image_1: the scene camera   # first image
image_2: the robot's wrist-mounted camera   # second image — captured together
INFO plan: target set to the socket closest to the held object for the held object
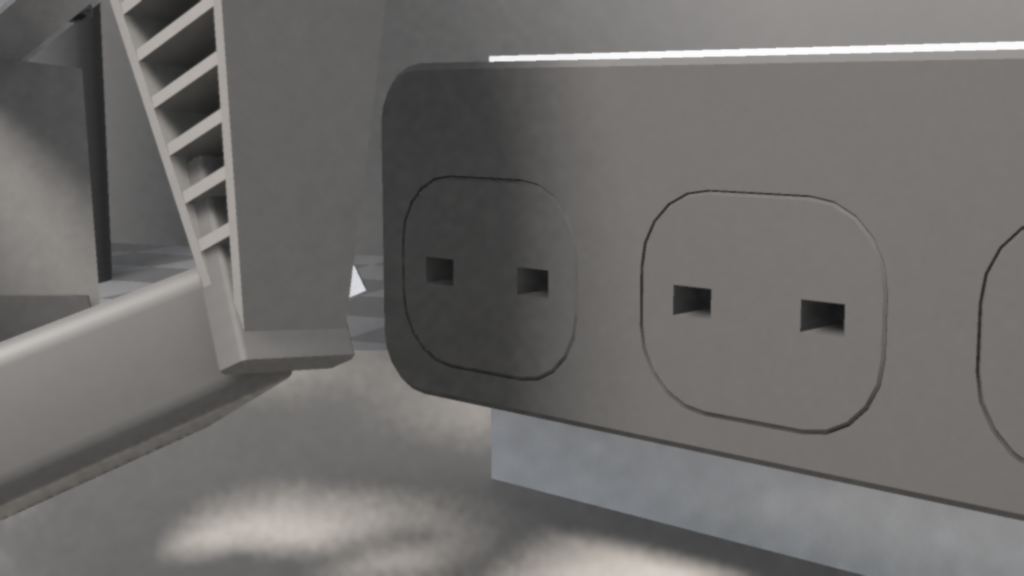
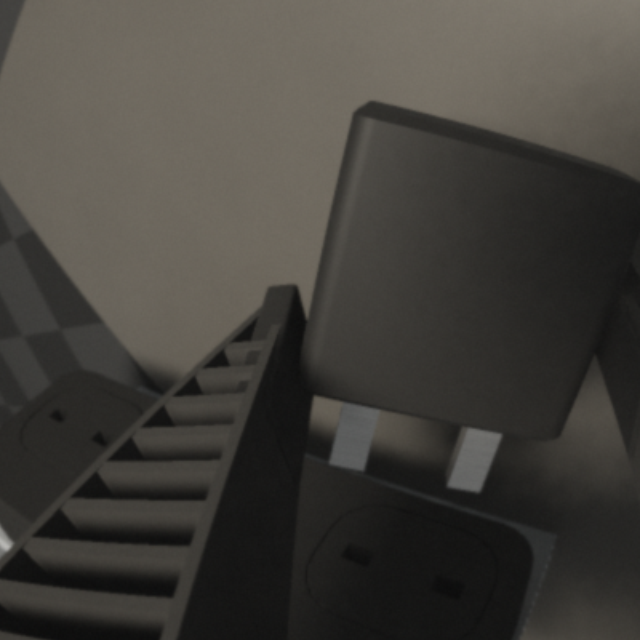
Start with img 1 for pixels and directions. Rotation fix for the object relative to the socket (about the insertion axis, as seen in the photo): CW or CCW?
CW

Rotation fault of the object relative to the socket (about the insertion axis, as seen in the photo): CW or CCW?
CCW

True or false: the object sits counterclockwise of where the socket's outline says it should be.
True.

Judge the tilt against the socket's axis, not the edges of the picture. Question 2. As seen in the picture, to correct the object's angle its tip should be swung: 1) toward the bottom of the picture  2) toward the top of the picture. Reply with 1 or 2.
1

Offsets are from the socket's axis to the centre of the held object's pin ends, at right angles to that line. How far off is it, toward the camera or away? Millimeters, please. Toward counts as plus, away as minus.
-1.2 mm

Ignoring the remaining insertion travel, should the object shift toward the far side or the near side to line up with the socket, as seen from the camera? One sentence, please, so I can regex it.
It should shift toward the near side.

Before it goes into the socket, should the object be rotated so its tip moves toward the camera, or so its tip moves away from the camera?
It should be rotated so its tip moves away from the camera.

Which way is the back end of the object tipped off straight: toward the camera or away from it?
The back end is tipped away from the camera.
